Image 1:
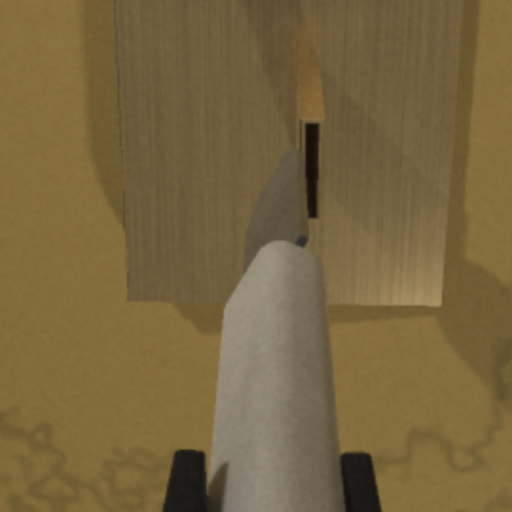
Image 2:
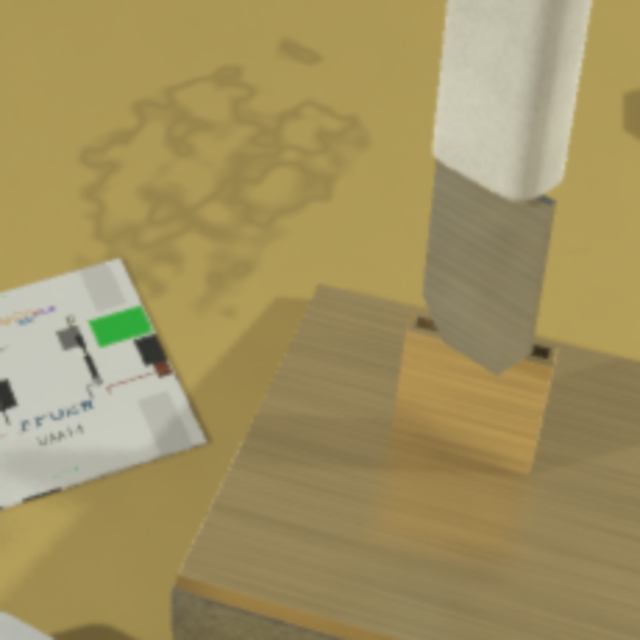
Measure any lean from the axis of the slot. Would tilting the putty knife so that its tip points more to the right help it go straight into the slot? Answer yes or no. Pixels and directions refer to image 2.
no
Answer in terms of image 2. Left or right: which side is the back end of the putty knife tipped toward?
Left
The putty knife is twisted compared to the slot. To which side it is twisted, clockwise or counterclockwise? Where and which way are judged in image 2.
Clockwise
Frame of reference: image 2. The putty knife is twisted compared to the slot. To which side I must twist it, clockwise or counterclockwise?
Counterclockwise
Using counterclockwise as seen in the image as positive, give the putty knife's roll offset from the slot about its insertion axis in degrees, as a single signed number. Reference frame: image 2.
-28.1
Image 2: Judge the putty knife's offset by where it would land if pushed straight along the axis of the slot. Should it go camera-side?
No.
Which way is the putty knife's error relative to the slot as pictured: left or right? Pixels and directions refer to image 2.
Left
